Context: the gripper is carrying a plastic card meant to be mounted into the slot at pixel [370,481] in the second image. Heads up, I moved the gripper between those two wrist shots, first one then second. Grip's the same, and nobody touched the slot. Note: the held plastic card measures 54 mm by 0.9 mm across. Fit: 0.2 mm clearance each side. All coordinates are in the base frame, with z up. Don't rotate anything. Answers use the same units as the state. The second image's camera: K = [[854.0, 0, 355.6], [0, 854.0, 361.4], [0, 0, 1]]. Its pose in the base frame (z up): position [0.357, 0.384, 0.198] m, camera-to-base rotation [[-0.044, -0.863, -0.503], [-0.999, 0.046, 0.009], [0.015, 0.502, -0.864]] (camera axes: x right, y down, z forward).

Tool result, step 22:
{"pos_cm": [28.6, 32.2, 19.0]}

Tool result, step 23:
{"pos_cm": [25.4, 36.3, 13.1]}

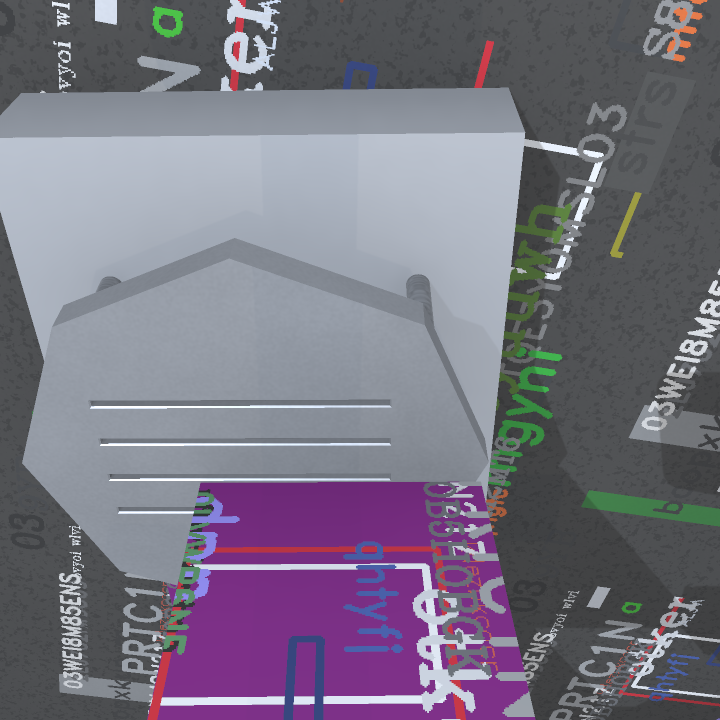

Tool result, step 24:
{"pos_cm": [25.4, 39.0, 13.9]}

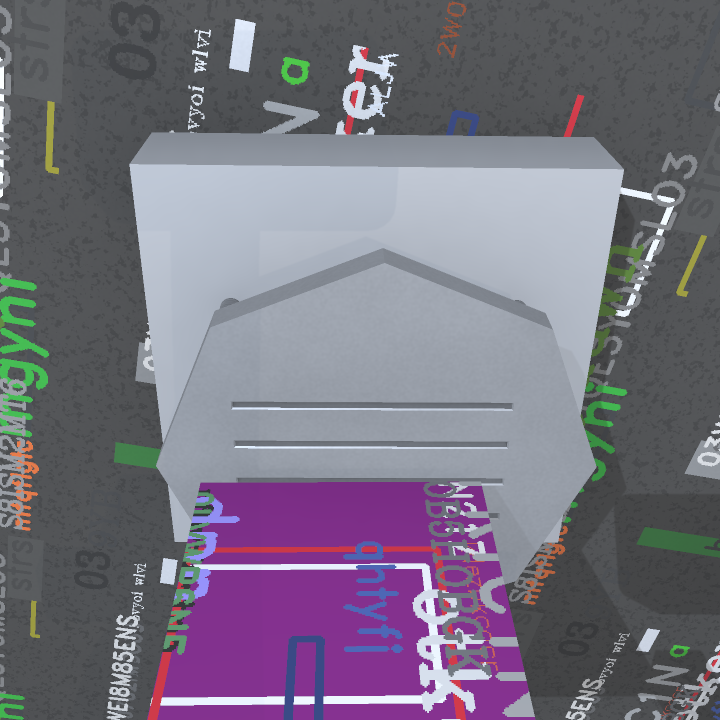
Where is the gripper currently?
[25.4, 39.0, 13.9]

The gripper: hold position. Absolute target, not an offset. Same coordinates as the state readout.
[25.4, 39.0, 13.9]
